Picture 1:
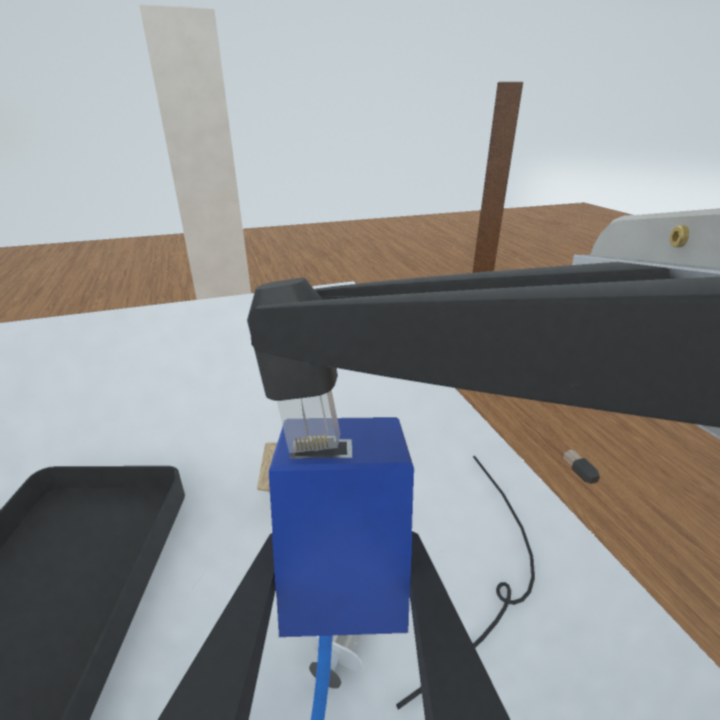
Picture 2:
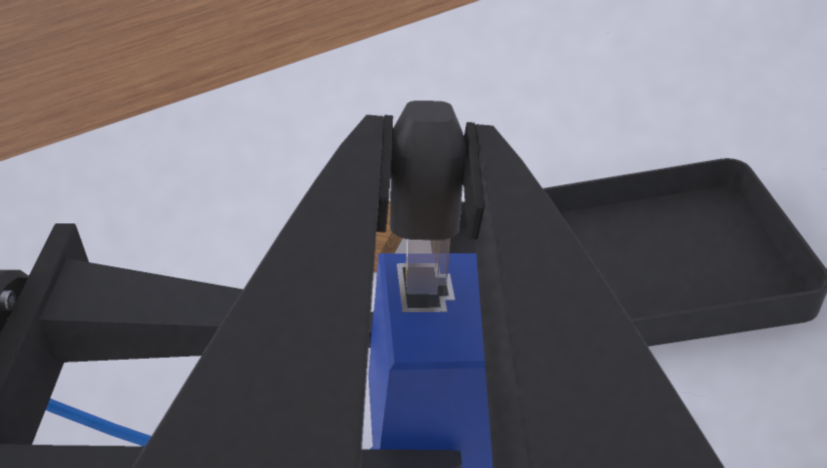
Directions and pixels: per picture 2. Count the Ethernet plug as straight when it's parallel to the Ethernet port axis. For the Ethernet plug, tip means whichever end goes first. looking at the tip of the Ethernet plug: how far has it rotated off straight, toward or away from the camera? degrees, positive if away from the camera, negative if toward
-8°

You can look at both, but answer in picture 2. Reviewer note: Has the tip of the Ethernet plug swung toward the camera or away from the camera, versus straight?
The tip has swung 8° toward the camera.

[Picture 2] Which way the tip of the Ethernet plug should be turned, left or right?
It should be turned to the left.

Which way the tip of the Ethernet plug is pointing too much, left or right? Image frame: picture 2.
It points too much to the right.

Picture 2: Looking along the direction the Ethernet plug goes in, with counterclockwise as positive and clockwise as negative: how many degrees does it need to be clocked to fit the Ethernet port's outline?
6°

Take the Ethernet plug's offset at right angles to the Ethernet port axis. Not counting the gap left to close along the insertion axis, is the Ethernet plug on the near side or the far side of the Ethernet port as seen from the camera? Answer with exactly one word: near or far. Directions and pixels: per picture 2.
far
